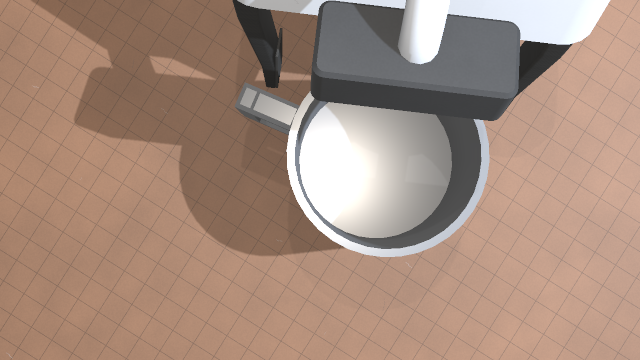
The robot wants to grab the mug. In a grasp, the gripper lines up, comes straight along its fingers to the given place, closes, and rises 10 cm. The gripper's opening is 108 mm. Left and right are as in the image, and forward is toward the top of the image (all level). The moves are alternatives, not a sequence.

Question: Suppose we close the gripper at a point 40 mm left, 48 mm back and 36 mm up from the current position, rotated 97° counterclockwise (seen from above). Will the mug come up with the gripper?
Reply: Yes

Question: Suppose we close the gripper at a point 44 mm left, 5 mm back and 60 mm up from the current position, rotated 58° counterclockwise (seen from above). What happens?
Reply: The fingers miss it, and close on air.

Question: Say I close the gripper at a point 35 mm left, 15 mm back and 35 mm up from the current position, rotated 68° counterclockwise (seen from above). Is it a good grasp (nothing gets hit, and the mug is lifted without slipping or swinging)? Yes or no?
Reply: Yes

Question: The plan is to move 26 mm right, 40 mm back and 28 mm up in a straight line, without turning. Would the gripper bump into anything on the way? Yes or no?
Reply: Yes
